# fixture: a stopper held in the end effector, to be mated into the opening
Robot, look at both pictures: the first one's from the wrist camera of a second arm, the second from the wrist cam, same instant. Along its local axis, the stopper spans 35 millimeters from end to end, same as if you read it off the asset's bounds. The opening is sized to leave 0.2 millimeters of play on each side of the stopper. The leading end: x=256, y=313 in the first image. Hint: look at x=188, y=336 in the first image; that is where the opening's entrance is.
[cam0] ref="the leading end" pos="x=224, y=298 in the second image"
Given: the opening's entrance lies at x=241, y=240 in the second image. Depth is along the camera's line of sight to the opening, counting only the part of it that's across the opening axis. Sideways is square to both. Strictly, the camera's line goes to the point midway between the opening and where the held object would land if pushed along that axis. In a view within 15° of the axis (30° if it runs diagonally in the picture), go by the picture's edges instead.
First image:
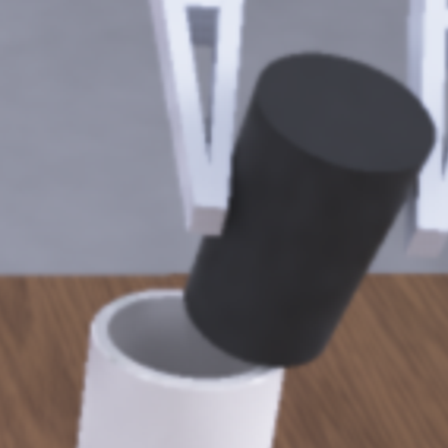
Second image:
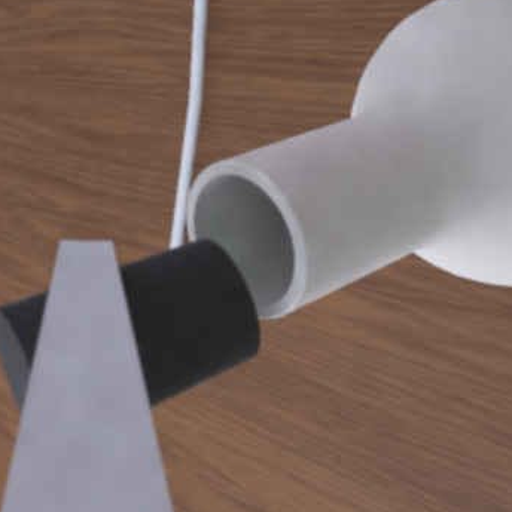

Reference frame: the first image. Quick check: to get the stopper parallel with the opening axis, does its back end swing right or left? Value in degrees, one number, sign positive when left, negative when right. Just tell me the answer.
11

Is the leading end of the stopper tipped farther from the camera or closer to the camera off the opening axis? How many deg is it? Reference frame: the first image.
farther, 12°

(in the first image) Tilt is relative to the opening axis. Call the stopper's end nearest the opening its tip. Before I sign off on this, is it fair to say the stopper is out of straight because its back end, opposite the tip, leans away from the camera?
No
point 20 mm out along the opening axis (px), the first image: x=207, y=203
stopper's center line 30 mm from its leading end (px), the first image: x=332, y=141
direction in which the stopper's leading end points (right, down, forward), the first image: [-0.16, 0.73, 0.67]
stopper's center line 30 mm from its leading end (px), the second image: x=51, y=369
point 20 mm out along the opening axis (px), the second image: x=145, y=280
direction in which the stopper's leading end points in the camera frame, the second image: [0.90, -0.29, 0.32]
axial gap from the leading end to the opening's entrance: 4.0 mm
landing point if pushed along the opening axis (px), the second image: x=242, y=290
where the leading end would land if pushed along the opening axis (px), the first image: x=252, y=338

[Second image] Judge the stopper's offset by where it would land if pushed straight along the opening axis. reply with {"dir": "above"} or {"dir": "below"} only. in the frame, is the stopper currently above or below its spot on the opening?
{"dir": "below"}

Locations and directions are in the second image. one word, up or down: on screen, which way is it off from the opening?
down
